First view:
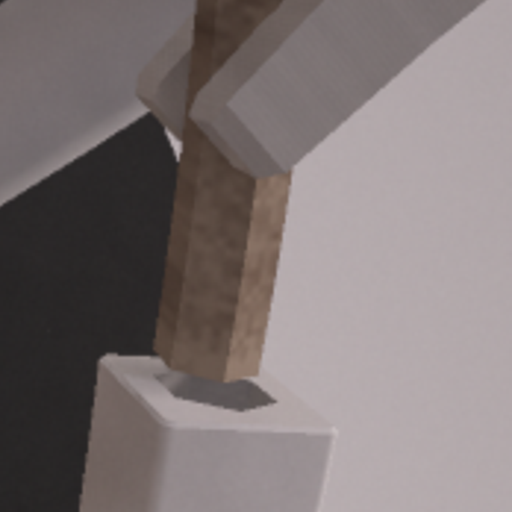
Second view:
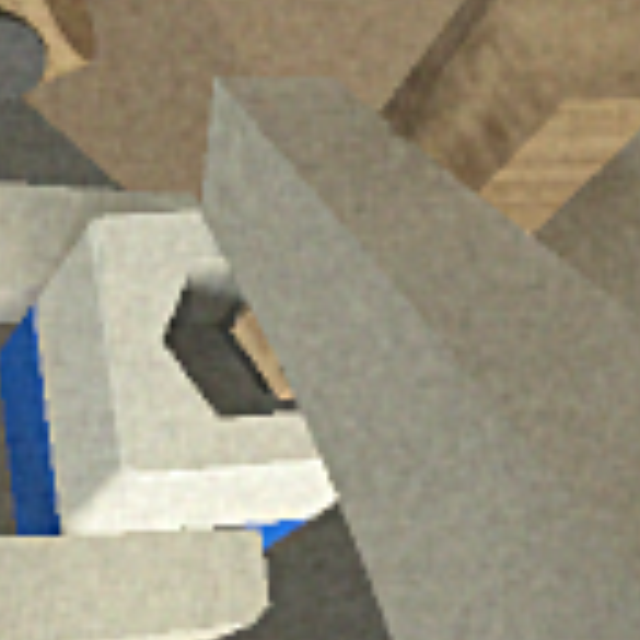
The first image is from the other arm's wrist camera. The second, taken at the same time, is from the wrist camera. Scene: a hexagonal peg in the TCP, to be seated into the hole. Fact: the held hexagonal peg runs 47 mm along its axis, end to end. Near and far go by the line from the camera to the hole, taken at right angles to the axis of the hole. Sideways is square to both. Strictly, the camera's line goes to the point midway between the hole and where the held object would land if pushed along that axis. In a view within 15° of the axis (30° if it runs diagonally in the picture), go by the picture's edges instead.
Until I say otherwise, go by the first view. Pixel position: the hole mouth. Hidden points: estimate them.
(215, 389)

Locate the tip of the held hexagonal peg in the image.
(205, 362)

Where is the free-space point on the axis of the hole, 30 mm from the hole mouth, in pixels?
(257, 43)

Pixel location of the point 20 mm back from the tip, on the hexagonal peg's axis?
(238, 142)

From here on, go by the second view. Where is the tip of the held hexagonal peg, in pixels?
(310, 327)

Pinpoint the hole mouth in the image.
(251, 334)

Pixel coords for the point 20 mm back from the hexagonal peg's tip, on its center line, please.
(412, 216)

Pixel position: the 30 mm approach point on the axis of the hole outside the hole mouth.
(433, 154)

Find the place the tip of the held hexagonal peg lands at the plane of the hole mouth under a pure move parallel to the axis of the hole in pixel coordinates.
(303, 333)

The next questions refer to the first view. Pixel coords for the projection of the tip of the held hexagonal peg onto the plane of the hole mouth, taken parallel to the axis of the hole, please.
(203, 377)

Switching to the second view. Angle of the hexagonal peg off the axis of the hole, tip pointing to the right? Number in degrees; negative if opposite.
3

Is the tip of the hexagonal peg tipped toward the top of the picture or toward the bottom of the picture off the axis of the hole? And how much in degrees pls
0 degrees

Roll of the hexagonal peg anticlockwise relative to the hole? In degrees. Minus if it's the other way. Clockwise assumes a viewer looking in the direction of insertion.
-3
